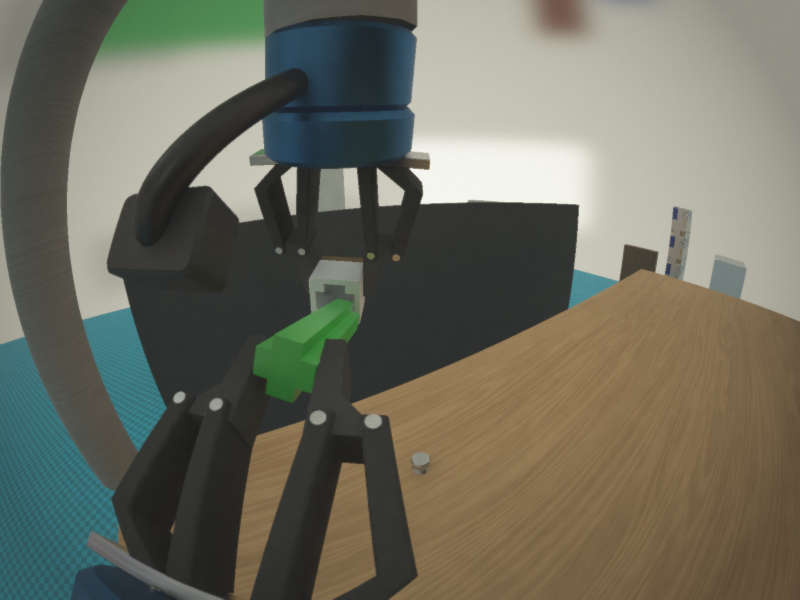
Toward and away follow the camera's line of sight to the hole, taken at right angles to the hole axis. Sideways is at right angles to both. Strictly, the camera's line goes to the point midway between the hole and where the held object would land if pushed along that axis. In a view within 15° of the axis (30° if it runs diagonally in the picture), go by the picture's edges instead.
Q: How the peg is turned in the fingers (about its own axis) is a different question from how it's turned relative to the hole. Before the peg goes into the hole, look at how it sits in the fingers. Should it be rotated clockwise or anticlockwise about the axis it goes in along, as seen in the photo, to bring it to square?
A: It should be rotated anticlockwise.

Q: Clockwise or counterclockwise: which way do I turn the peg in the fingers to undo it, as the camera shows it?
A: counterclockwise

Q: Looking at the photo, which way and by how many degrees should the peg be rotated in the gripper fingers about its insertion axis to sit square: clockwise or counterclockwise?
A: counterclockwise, 14°

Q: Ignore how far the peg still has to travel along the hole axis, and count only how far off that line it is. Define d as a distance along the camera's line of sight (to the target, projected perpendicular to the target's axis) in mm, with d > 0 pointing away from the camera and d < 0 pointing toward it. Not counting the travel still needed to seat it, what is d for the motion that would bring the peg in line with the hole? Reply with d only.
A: -6

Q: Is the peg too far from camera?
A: Yes

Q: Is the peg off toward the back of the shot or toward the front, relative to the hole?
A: Toward the back

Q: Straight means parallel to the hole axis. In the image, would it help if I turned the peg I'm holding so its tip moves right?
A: No

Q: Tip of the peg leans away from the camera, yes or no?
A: Yes

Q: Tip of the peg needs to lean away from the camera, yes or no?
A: No

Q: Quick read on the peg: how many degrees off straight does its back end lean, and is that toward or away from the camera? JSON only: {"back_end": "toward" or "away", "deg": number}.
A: {"back_end": "toward", "deg": 23}

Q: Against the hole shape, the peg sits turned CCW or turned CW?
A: CW

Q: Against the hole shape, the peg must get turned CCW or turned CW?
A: CCW

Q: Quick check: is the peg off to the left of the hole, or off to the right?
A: It's off to the right.
